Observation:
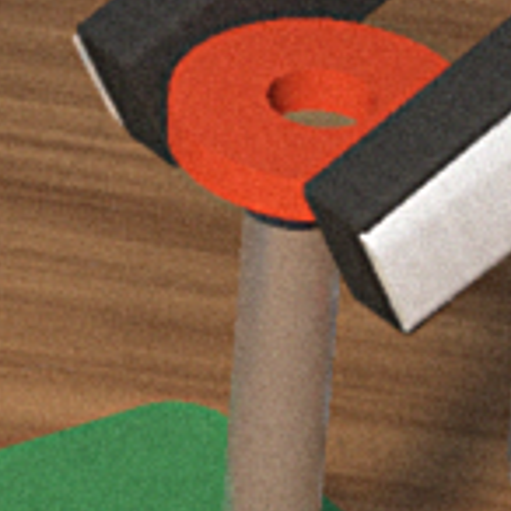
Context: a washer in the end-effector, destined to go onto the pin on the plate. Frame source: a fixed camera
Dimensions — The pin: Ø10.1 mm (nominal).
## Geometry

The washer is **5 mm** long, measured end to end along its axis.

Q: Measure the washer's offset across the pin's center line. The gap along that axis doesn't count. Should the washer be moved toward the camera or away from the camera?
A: away from the camera

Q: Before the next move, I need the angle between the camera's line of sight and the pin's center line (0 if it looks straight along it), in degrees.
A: 61

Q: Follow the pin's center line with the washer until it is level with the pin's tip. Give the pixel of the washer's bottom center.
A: [312, 217]

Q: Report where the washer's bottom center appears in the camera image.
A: [318, 139]

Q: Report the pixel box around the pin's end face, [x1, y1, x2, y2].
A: [243, 181, 345, 230]

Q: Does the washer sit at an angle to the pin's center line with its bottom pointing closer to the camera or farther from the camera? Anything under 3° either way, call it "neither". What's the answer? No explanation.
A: Farther

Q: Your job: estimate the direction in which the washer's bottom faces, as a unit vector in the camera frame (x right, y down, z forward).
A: [-0.07, 0.86, 0.51]

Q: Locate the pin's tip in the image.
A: [294, 205]

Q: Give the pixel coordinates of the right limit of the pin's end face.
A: [345, 209]

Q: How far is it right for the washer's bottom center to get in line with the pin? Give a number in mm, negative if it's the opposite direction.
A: -2

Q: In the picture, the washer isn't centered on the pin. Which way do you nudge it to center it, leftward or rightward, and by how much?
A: Leftward, 2 mm

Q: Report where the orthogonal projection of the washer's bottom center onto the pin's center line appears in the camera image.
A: [300, 128]

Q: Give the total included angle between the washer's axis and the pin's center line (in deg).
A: 5
